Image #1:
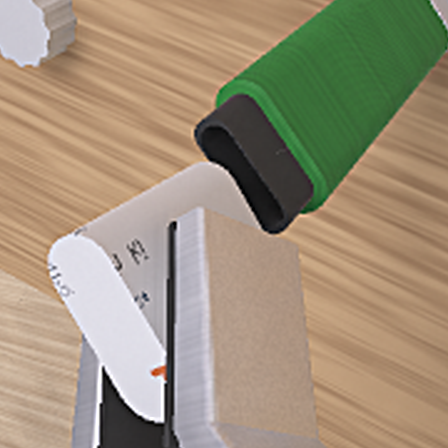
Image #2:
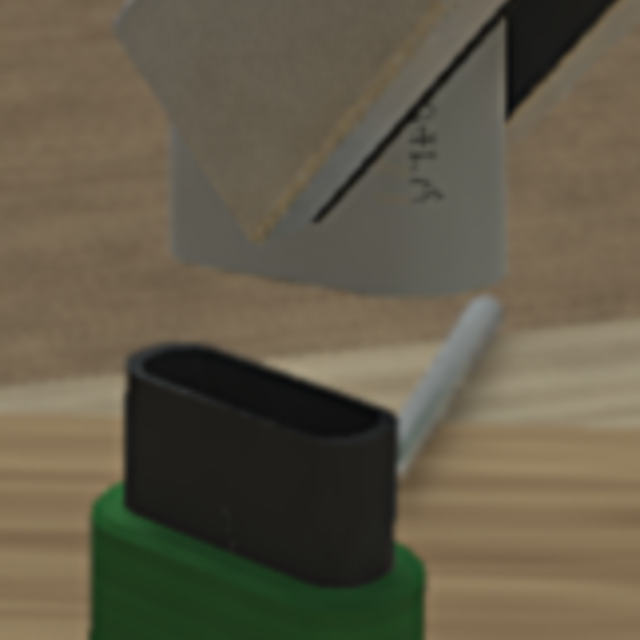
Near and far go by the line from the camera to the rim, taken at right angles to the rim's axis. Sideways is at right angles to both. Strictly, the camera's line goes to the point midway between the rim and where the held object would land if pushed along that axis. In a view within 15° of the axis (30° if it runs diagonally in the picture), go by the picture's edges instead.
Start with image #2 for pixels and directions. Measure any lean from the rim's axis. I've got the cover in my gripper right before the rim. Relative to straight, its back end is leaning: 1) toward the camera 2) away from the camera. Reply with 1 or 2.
2

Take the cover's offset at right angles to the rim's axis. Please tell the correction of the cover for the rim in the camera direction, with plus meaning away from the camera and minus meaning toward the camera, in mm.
+3.8 mm

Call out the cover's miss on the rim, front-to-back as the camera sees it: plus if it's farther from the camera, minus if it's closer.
-3.8 mm

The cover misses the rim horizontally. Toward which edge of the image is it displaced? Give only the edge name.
right

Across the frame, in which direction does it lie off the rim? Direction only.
right

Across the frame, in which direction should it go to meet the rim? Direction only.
left

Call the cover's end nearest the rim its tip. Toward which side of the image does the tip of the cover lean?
Right
